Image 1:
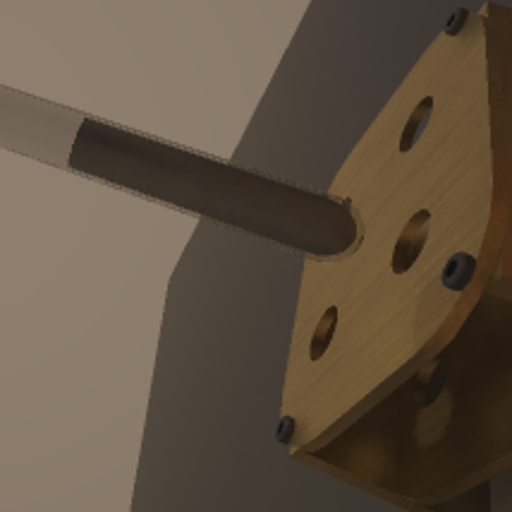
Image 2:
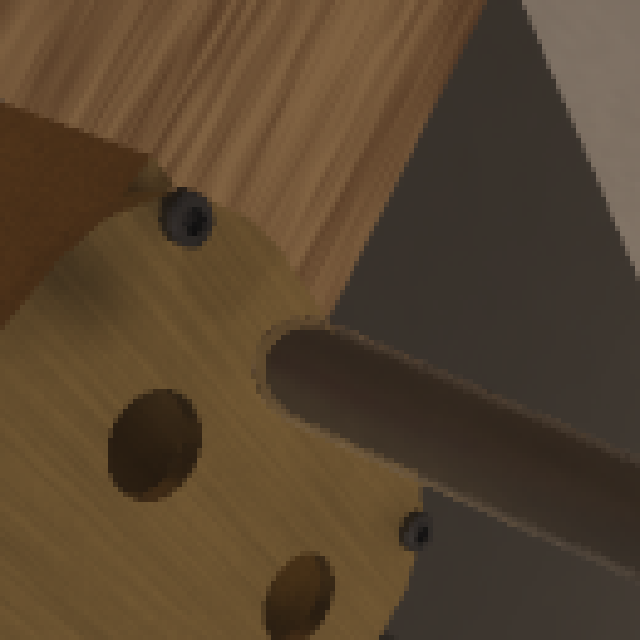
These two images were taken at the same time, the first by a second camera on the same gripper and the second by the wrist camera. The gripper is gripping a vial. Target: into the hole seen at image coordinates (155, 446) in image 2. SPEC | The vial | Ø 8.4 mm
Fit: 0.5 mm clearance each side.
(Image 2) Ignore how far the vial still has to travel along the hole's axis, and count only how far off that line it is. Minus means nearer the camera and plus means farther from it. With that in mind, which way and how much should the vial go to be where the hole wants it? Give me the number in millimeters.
+1.6 mm

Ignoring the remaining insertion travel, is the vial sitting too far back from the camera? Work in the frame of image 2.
No.

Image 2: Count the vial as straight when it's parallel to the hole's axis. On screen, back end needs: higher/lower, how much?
Higher, 2.6°

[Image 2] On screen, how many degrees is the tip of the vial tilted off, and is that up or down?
2.6°, up

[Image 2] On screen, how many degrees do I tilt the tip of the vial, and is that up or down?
2.6°, down

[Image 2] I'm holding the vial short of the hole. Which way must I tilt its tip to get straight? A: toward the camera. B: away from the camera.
B

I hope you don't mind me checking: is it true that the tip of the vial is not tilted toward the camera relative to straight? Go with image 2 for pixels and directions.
No

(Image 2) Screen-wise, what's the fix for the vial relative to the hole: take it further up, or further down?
Take it further down on the screen.

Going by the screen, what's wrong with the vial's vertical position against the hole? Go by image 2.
It's high
